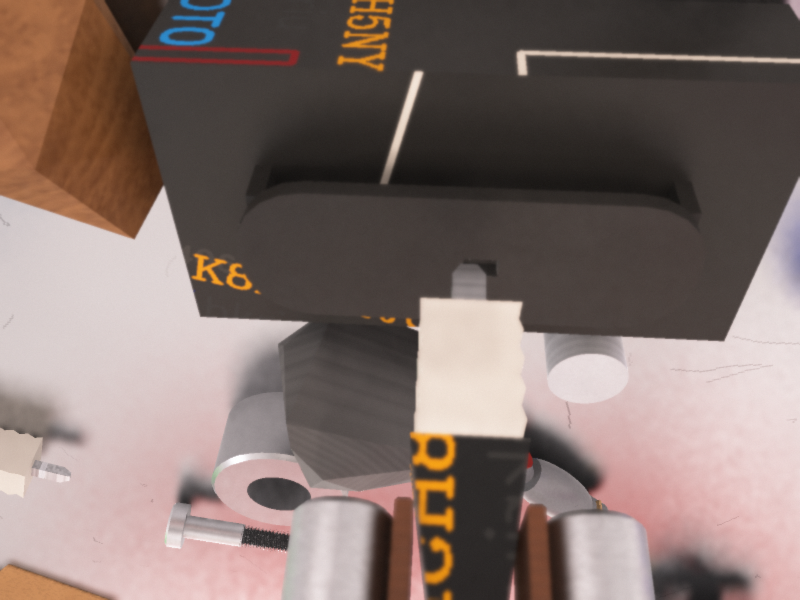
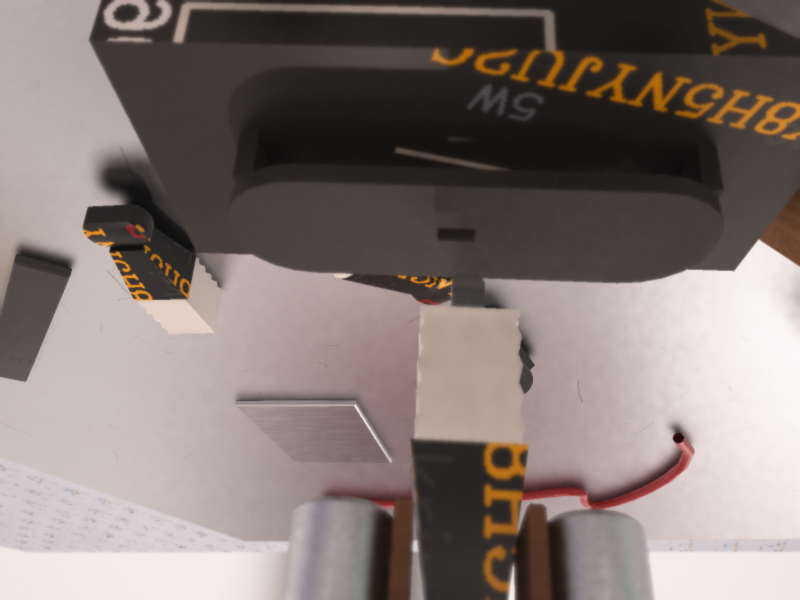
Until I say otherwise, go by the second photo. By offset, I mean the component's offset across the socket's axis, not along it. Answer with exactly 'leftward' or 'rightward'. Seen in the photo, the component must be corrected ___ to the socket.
leftward
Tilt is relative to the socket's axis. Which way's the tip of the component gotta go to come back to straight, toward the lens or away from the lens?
Toward
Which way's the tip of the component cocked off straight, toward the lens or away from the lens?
Away
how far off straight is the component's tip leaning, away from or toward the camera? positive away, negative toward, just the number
+9°
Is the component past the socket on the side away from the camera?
Yes
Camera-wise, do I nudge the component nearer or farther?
nearer
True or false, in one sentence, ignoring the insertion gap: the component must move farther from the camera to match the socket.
False, it must not move farther from the camera.
